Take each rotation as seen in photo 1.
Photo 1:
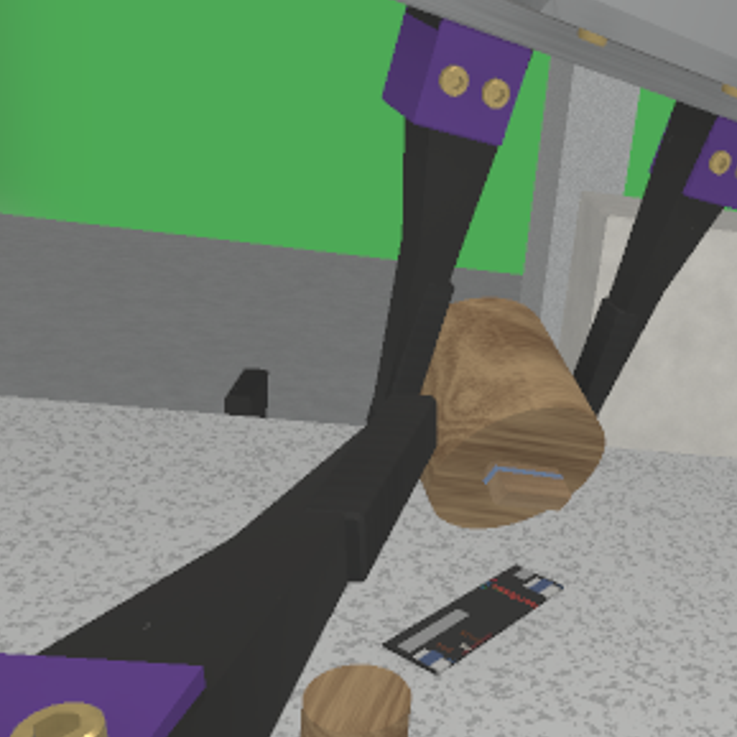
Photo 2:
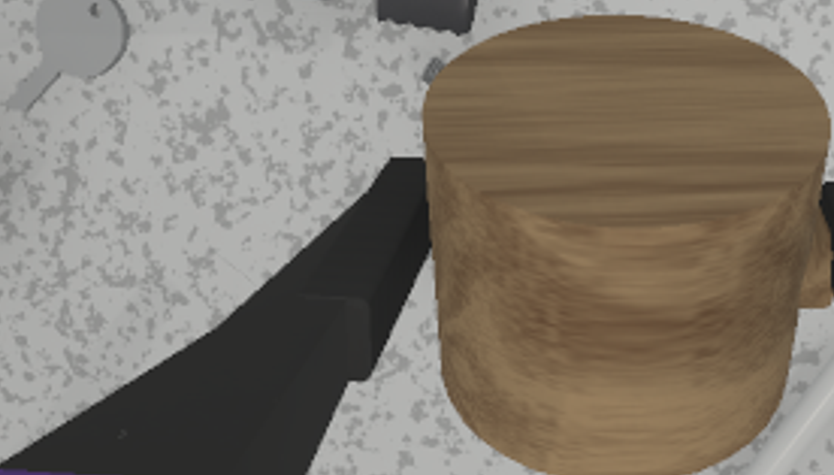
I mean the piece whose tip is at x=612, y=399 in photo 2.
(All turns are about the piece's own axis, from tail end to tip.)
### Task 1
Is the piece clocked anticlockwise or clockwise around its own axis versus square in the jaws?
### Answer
clockwise
